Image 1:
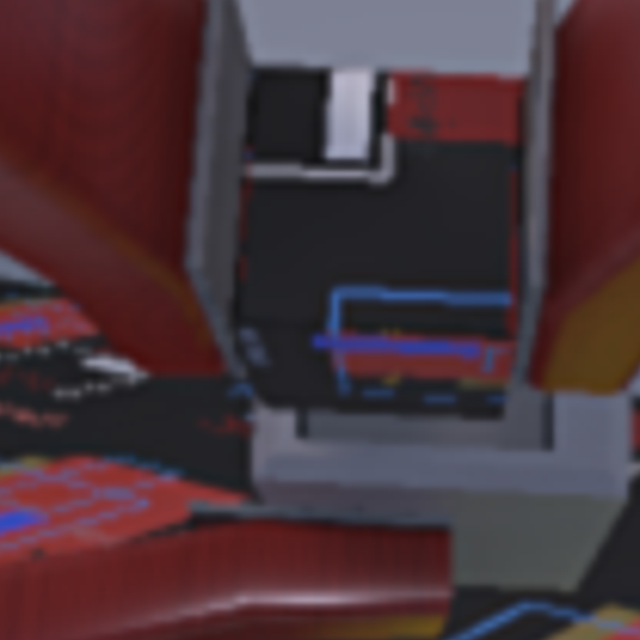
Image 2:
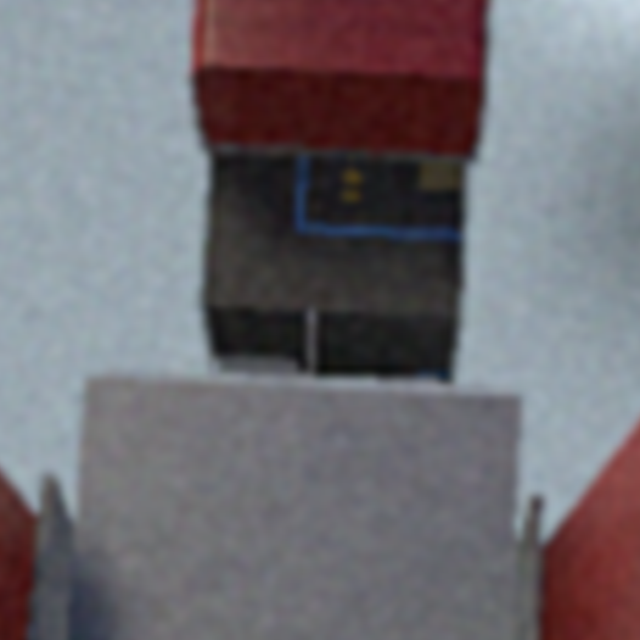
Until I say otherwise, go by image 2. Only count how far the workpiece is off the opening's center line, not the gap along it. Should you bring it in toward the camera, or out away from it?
Out away from it

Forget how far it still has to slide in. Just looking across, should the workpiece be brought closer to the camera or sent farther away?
farther away

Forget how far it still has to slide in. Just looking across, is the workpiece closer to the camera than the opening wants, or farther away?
closer
